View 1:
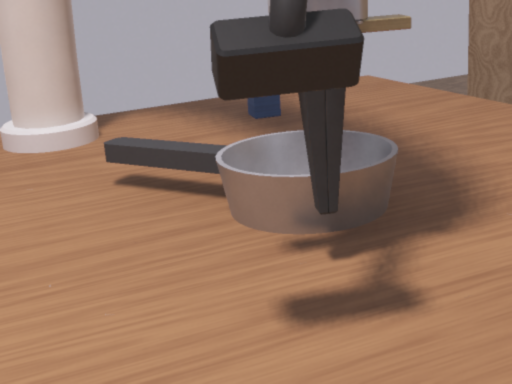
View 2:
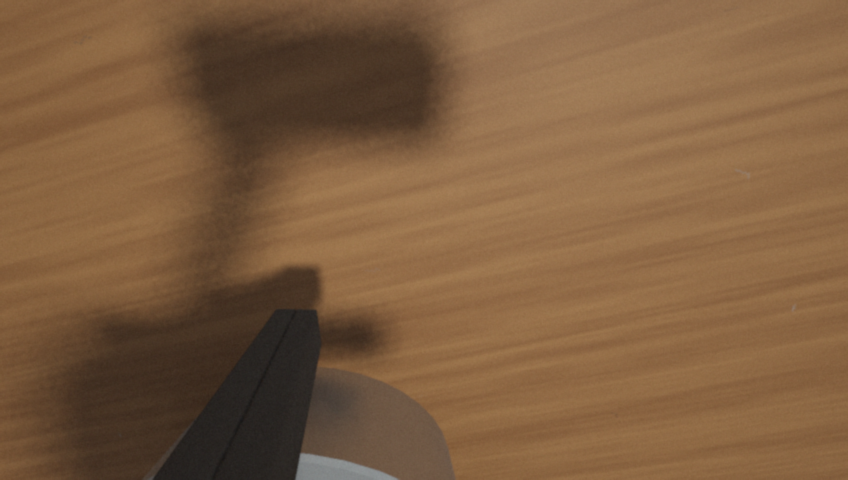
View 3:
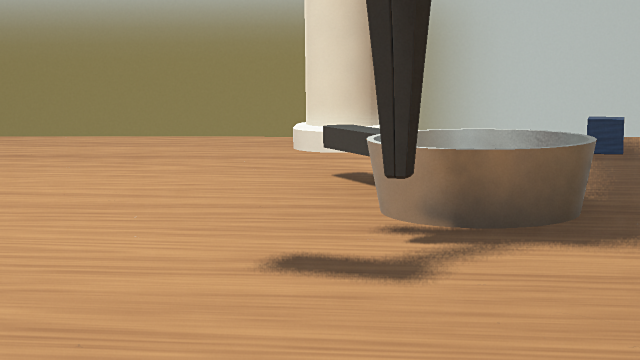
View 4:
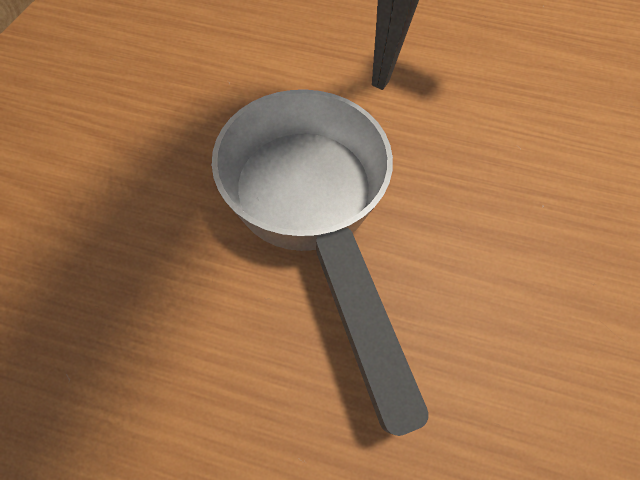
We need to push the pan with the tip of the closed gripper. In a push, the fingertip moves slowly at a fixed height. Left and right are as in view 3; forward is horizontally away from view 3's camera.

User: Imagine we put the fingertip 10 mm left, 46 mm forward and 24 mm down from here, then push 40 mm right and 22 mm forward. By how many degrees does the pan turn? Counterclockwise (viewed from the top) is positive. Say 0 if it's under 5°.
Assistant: 12
